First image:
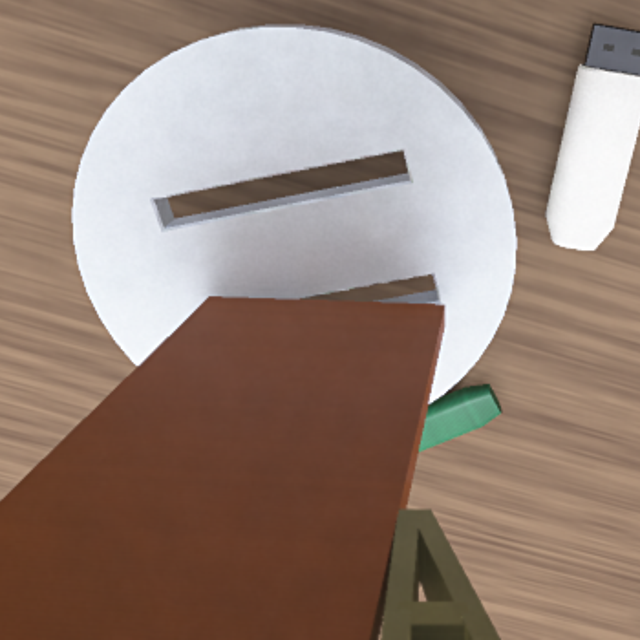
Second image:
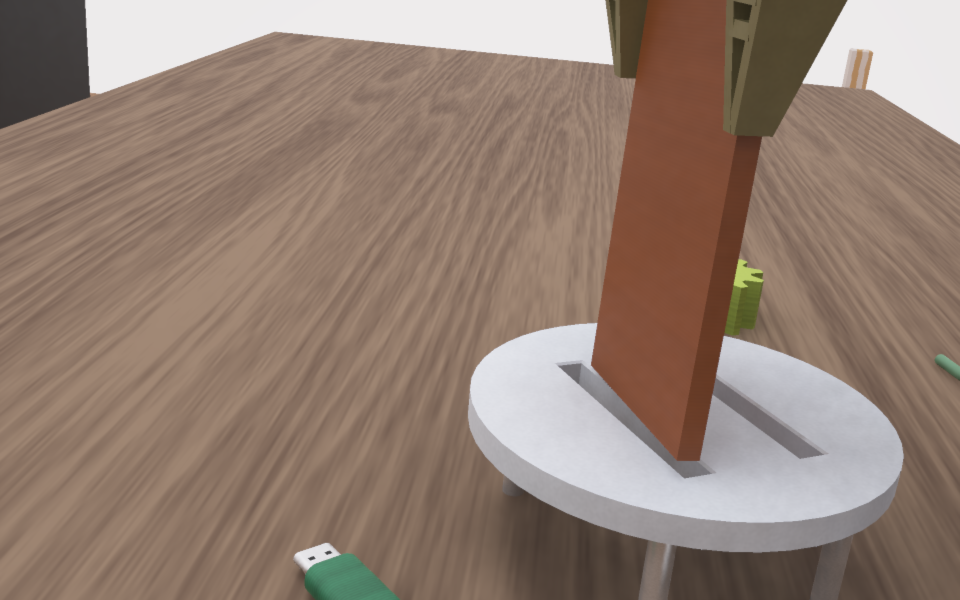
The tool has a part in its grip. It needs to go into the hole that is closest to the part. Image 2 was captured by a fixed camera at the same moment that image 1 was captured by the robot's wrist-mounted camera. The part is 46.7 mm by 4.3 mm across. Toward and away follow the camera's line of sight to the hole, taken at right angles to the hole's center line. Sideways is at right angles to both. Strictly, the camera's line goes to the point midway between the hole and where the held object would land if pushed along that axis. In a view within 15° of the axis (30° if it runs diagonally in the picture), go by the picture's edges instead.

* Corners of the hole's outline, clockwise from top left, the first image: (195, 318), (432, 274), (438, 301), (205, 344)
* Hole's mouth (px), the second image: (627, 412)
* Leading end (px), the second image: (639, 408)
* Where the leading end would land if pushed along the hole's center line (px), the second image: (637, 418)
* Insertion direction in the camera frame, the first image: [0.00, -0.33, 0.95]
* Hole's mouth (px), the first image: (316, 310)
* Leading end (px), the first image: (326, 310)
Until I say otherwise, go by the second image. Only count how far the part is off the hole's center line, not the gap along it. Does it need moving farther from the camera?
Yes.
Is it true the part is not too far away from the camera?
Yes
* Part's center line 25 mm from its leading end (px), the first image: (287, 375)
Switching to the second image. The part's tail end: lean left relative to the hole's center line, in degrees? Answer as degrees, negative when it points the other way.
-1
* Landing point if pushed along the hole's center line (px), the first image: (328, 305)
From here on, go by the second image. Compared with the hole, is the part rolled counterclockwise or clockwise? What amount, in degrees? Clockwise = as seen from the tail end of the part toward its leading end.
Clockwise, 12 degrees
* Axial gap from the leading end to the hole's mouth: 2 mm
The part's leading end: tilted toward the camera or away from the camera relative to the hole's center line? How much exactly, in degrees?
Toward, 5 degrees
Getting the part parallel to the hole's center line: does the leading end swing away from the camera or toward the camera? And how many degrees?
Away, 5 degrees
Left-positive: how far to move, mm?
2 mm
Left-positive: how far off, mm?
-2 mm
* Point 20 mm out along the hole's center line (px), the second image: (641, 318)
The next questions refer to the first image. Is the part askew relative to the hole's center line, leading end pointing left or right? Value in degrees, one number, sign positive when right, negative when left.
5
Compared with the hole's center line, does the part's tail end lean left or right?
Left
